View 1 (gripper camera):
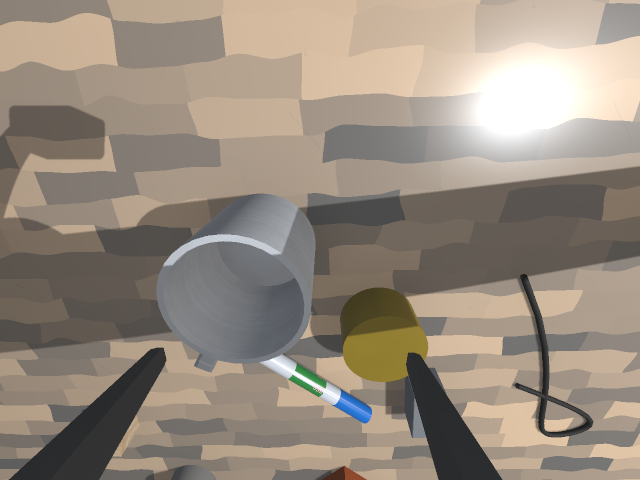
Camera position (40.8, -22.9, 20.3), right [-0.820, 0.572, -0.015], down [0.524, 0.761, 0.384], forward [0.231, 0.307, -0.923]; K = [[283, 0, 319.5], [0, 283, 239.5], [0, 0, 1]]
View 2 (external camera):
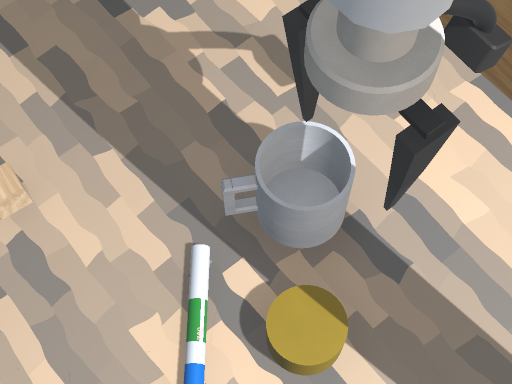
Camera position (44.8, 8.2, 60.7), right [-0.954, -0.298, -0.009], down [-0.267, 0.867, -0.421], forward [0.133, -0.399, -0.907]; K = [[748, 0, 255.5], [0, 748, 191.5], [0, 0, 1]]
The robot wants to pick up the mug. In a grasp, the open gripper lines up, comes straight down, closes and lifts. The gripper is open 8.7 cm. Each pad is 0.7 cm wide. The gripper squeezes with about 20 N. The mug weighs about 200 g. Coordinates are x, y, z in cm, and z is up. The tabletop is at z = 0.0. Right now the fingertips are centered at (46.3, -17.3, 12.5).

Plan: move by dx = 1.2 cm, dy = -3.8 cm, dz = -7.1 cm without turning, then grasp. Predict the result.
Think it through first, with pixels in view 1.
Open fingertips: (165, 223) and (320, 226)
Their height above the table: 5.4 cm
Way in: clear.
The fingers overlap it by 2.8 cm from their tips.
They meet a corner or a slope.
That's too steep for friction to hold.
Answer: It slips out as the fingers close.
